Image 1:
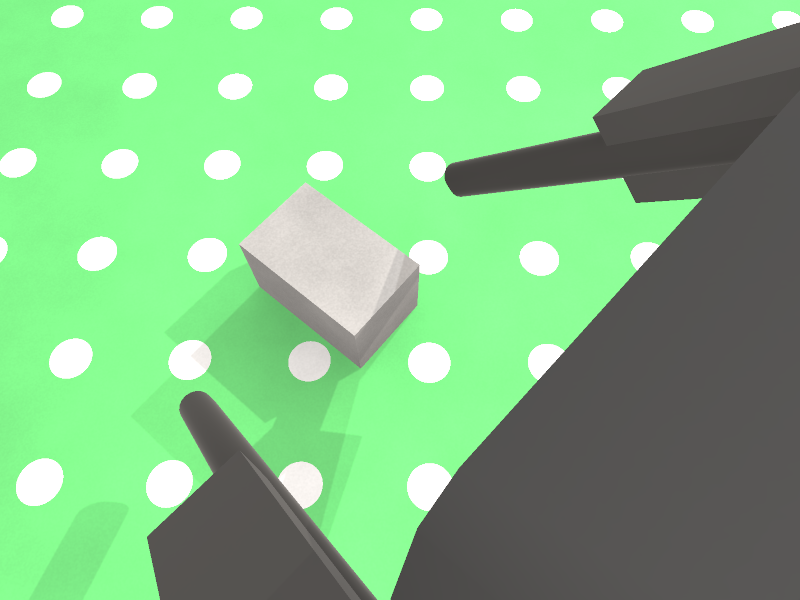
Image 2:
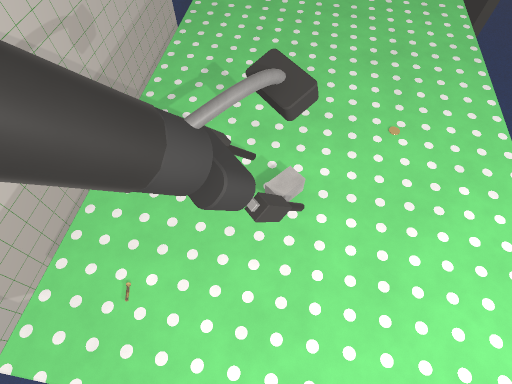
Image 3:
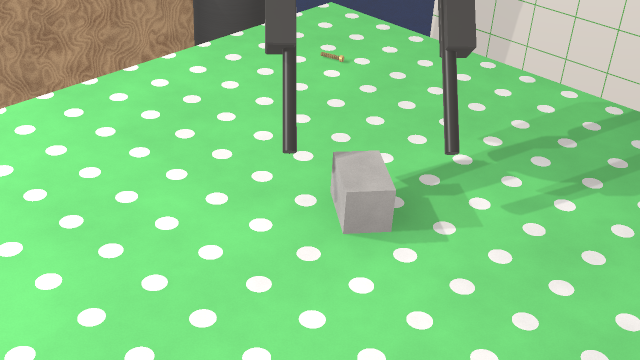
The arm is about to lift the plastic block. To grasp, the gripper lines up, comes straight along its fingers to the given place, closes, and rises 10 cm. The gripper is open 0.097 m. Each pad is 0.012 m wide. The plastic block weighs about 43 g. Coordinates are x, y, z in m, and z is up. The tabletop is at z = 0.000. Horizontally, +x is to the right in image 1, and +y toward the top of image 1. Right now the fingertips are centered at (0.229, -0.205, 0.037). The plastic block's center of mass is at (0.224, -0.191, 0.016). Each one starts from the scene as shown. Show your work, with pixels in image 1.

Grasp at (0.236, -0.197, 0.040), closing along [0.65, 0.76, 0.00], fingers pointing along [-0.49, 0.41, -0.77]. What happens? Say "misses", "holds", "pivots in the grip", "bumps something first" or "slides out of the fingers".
Open fingertips: (249, 376) and (464, 157)
Their height above the table: 0.040 m
Way in: clear.
Between the pads: nothing. They close 0.006 m short of it.
Answer: misses

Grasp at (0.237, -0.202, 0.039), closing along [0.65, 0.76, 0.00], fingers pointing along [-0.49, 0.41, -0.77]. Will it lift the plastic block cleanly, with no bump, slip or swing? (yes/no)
Open fingertips: (252, 393) and (468, 170)
Their height above the table: 0.039 m
Way in: clear.
Between the pads: nothing. They close 0.006 m short of it.
Answer: no
